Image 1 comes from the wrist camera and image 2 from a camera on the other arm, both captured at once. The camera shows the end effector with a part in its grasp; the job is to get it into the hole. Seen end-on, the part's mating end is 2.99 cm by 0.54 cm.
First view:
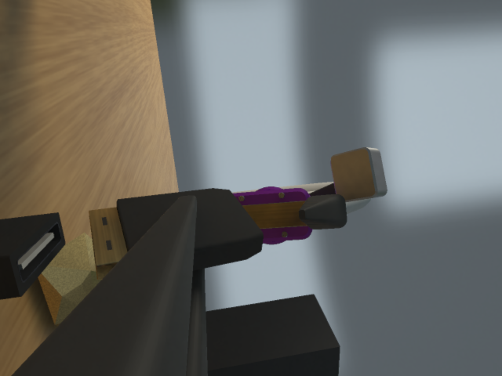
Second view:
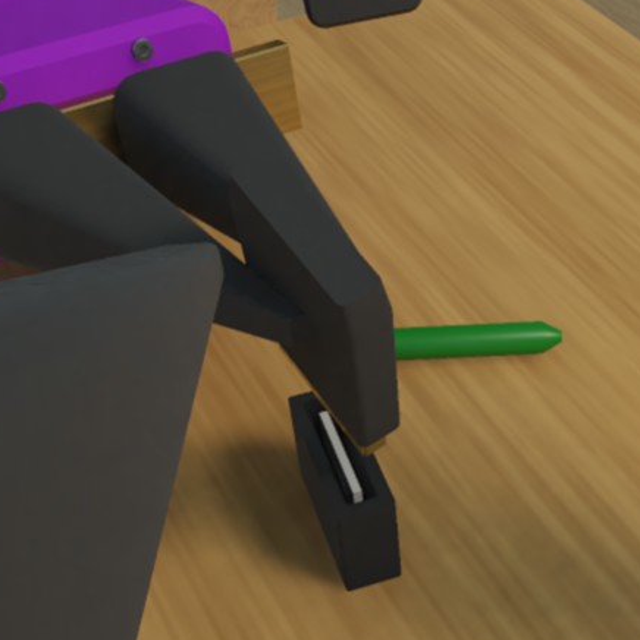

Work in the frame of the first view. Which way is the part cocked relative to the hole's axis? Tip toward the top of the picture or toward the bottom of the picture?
down

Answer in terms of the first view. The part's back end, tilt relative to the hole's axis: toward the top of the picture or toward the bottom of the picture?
up

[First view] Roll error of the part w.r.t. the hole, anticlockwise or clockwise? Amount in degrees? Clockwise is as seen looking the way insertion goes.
anticlockwise, 16°

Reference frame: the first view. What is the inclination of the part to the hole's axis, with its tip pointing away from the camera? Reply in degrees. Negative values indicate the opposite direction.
-16

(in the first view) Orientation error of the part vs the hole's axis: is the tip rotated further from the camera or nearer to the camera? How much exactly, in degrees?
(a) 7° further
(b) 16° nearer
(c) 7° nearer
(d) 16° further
b
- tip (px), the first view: [92, 242]
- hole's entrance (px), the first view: [42, 248]
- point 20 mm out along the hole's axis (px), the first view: [110, 239]
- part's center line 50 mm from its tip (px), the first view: [241, 218]
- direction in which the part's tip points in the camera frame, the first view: [-0.91, 0.11, -0.41]
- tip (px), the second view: [332, 394]
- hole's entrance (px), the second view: [339, 447]
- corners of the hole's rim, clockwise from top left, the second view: [304, 402], [332, 395], [377, 496], [346, 505]
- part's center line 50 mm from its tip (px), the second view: [304, 228]
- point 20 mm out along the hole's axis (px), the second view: [329, 373]
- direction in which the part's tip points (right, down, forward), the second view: [0.00, 0.43, 0.90]
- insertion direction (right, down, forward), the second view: [0.03, 0.67, 0.74]
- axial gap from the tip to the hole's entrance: 14.5 mm
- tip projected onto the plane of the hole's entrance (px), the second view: [339, 447]
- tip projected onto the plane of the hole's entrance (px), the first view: [42, 248]
